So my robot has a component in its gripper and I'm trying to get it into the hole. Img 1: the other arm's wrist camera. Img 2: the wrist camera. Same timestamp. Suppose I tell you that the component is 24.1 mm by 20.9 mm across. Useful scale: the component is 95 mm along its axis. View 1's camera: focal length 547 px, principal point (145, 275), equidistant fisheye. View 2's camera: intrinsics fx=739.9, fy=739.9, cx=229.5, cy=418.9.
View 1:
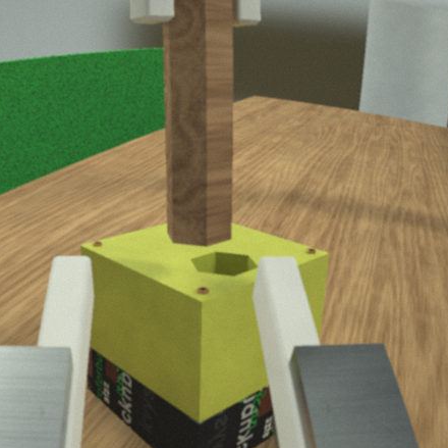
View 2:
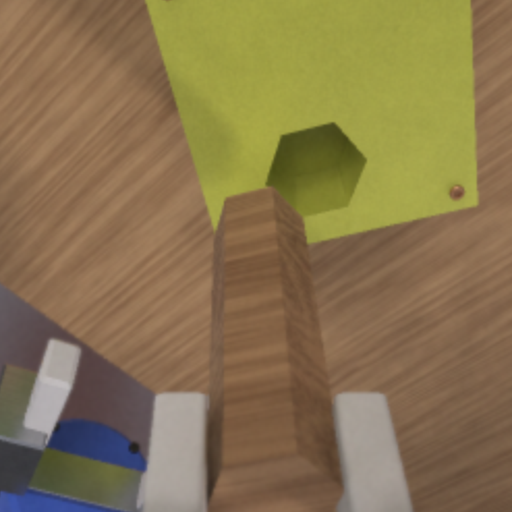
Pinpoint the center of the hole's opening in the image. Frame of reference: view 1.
(224, 263)

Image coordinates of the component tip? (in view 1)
(198, 236)

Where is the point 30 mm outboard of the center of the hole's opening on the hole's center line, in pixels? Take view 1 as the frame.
(225, 188)

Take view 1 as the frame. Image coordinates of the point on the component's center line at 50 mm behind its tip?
(198, 94)

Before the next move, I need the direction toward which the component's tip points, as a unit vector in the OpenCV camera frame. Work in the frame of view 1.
[0.03, 0.93, 0.37]

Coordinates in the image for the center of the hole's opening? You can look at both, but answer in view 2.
(315, 172)

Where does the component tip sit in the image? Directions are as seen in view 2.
(258, 228)

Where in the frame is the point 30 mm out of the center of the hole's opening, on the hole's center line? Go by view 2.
(326, 225)

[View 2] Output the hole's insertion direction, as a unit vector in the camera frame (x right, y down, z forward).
[0.00, -0.67, 0.74]

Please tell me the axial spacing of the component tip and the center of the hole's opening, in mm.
15.7 mm

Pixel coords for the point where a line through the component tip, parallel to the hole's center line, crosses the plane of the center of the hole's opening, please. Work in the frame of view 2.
(256, 200)

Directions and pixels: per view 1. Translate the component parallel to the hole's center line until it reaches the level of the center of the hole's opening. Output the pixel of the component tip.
(198, 277)

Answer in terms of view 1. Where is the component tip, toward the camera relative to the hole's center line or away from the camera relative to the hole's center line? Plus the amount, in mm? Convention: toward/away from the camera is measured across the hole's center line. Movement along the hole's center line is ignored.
Toward, 14.9 mm

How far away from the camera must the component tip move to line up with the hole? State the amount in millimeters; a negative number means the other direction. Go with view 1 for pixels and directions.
+14.9

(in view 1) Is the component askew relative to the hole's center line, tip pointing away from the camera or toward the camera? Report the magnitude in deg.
0.0°

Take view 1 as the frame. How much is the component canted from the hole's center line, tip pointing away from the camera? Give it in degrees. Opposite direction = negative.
0.0
